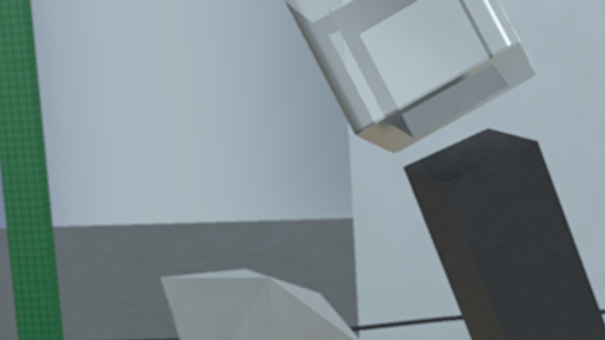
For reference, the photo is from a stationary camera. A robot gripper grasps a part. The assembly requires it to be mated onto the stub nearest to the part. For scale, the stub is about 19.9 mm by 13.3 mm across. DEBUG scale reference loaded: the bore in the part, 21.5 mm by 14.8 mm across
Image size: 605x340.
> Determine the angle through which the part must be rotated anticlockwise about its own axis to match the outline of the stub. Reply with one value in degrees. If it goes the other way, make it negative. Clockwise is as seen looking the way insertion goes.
18
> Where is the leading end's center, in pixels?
(451, 103)
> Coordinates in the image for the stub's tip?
(467, 154)
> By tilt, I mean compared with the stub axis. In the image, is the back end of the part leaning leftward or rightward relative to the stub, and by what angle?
Leftward, 7°
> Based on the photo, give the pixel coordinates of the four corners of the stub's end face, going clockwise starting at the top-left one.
(402, 166), (487, 128), (537, 140), (444, 183)
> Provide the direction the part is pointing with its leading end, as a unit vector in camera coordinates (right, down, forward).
[0.45, 0.89, -0.10]
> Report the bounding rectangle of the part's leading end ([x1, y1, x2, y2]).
[353, 41, 538, 155]
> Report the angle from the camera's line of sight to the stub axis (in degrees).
78
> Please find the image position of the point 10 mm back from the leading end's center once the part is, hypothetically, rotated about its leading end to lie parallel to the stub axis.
(424, 32)
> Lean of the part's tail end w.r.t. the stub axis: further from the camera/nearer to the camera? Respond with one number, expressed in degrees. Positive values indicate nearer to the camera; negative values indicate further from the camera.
-20
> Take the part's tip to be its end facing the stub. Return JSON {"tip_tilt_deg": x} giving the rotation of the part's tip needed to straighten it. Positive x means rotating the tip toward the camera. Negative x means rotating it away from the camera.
{"tip_tilt_deg": -20}
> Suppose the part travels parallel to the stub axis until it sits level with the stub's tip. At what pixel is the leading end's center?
(470, 153)
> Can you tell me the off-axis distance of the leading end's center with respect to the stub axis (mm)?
0.4
